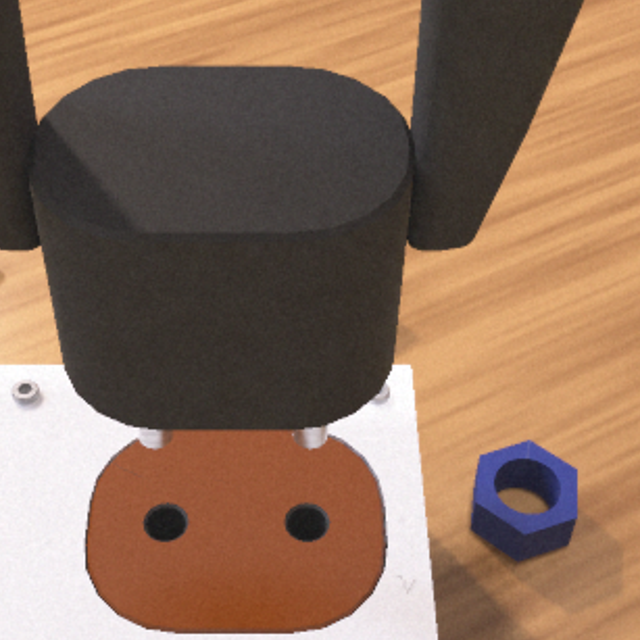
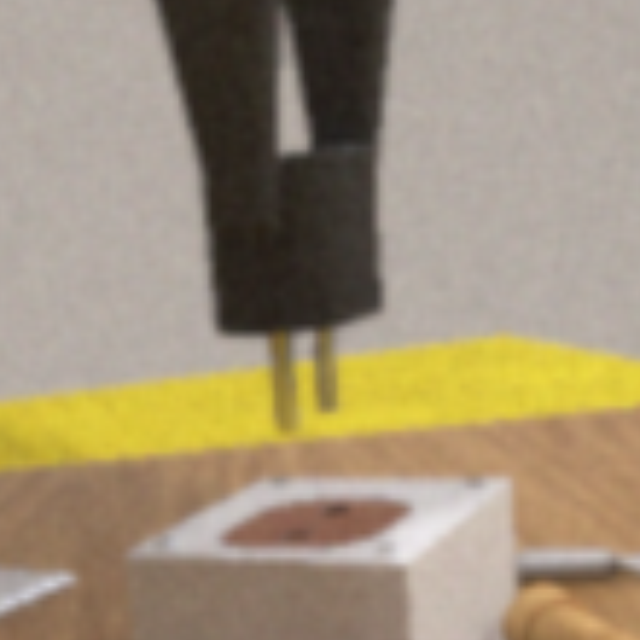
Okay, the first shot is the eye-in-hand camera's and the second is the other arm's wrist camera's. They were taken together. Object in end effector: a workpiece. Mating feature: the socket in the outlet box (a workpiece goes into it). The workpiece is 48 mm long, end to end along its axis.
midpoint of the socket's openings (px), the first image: [236, 522]
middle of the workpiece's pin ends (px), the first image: [233, 436]
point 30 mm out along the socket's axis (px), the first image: [231, 382]
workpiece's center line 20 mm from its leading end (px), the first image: [229, 330]
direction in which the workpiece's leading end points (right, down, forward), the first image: [0.00, 0.70, 0.72]
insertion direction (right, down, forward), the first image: [0.00, 0.70, 0.72]
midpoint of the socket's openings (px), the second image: [316, 522]
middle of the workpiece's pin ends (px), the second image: [308, 421]
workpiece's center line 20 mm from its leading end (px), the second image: [299, 311]
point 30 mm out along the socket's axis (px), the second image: [304, 363]
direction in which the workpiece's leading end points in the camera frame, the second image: [0.09, 0.95, 0.30]
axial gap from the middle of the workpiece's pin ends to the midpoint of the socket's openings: 19.3 mm
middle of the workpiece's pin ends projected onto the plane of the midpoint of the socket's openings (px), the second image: [316, 522]
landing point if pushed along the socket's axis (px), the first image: [236, 522]
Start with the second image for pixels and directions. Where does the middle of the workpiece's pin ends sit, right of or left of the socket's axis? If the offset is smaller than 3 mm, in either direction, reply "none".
none
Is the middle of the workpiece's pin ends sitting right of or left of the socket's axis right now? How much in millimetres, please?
0.0 mm
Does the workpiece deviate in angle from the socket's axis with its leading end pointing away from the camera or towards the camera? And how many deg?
0°
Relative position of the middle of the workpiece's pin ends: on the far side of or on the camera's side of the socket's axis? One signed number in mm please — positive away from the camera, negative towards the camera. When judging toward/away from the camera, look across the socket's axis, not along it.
0.0
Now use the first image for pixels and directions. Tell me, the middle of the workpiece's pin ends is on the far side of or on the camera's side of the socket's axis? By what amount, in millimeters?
0.0 mm
